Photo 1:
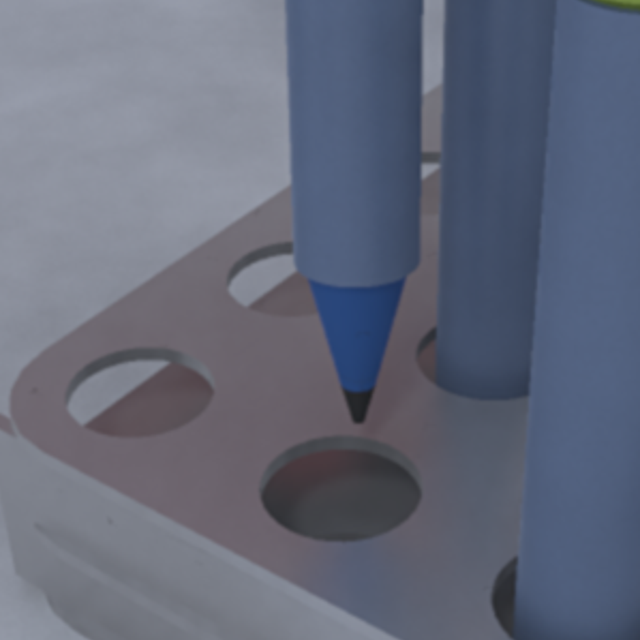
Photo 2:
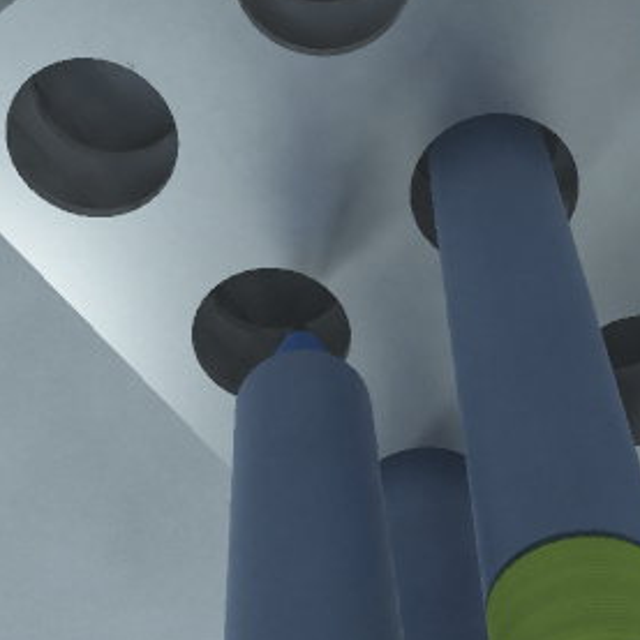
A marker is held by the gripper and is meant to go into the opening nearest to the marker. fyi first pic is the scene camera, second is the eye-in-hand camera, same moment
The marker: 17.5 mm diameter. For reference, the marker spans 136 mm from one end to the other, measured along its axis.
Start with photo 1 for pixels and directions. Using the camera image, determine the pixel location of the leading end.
(358, 421)
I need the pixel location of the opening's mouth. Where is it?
(340, 486)
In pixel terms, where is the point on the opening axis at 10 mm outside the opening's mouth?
(339, 433)
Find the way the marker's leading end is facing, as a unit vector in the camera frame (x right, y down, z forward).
[0.05, 0.86, 0.51]
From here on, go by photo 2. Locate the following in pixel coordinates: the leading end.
(299, 329)
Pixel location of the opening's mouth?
(271, 337)
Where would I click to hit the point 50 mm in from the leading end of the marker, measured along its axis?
(307, 508)
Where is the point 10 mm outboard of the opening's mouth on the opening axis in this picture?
(268, 374)
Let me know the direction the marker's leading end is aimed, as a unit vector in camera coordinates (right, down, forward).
[-0.04, -0.42, 0.91]
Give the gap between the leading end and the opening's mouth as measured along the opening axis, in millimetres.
6.9 mm
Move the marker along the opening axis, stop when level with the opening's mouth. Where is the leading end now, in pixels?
(300, 305)
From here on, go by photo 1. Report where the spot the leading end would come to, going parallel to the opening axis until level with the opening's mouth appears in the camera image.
(359, 457)
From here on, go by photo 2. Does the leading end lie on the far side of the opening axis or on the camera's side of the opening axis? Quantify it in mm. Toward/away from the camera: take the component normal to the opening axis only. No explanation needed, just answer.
Camera's side, 5.9 mm
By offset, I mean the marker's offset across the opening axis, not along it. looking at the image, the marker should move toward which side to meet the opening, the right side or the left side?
the left side
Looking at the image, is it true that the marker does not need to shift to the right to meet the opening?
Yes
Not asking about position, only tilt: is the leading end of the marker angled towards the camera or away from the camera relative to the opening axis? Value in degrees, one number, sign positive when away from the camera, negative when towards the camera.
7
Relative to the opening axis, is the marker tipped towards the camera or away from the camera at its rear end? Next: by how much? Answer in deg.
Towards, 7°
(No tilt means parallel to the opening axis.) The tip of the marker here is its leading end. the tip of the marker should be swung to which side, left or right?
right
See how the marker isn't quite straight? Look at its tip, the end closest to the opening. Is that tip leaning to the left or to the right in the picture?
Left
